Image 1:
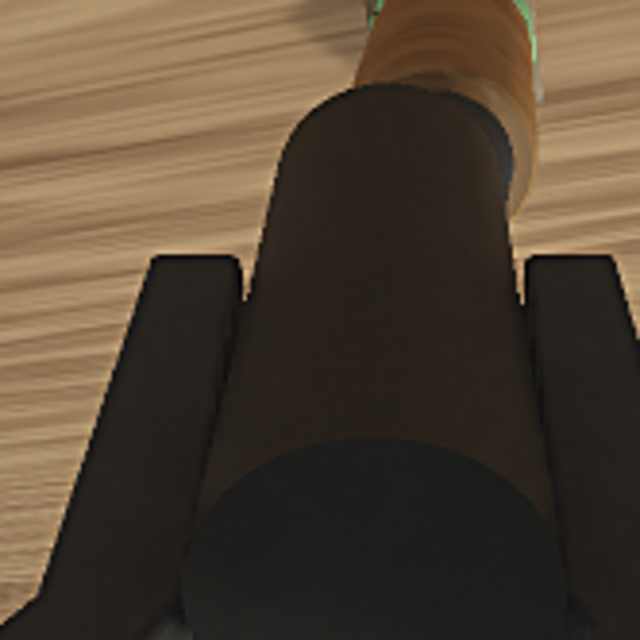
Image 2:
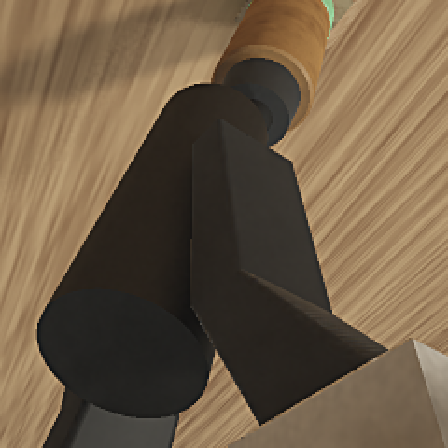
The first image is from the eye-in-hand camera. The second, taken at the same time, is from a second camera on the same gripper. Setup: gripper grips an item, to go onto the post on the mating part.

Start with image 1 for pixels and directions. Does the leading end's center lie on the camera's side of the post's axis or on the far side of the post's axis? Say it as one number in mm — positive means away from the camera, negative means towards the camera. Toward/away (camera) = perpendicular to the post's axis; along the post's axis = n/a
-4
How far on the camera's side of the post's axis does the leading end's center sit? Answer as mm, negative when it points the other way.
4
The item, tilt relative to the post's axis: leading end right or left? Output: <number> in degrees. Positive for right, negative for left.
-4
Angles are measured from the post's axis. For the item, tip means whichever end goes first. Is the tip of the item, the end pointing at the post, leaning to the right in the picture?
No
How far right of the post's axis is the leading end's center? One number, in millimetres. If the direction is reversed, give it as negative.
-4
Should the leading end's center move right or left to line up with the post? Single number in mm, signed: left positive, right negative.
-4
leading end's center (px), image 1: [388, 187]
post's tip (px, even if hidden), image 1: [426, 230]
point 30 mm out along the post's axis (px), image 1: [400, 435]
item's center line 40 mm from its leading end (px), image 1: [378, 485]
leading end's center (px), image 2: [212, 132]
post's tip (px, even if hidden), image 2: [244, 134]
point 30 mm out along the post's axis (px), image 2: [198, 254]
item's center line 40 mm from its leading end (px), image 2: [145, 297]
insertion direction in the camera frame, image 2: [0.26, -0.51, 0.82]
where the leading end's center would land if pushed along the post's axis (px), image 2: [214, 129]
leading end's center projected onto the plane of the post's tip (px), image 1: [389, 183]
